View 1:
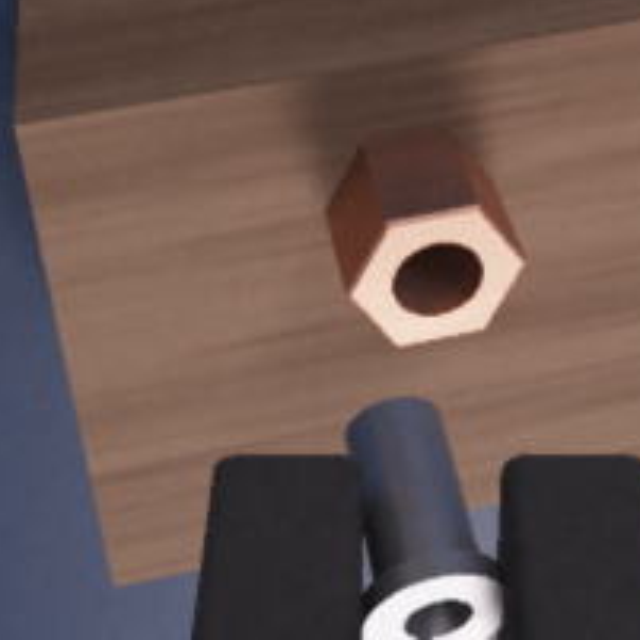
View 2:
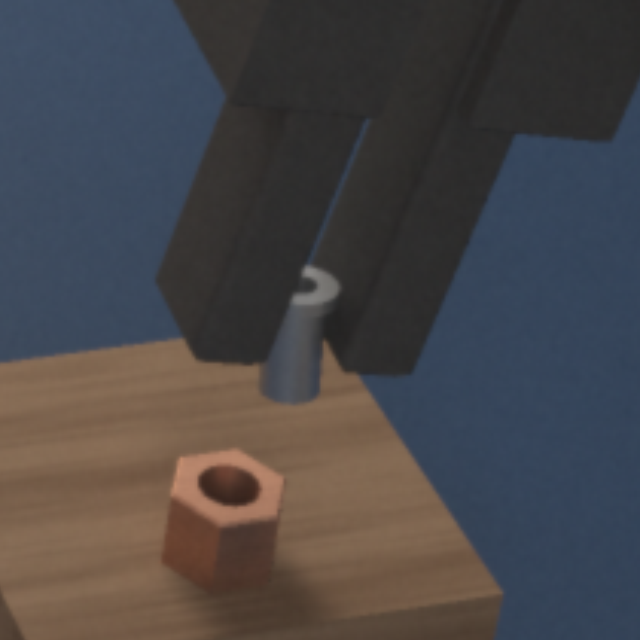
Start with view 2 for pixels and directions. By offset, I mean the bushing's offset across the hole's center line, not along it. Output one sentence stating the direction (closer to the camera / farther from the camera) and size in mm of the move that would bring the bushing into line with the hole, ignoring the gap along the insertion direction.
Move it 4.8 mm closer to the camera.

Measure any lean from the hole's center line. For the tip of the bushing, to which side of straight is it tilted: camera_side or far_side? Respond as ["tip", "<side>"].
["tip", "camera_side"]

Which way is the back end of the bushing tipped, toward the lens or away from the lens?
Away from the lens

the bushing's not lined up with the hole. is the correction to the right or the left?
to the left

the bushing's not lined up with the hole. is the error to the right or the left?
to the right

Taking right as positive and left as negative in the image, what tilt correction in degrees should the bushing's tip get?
-4°

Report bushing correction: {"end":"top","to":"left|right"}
{"end":"top","to":"right"}
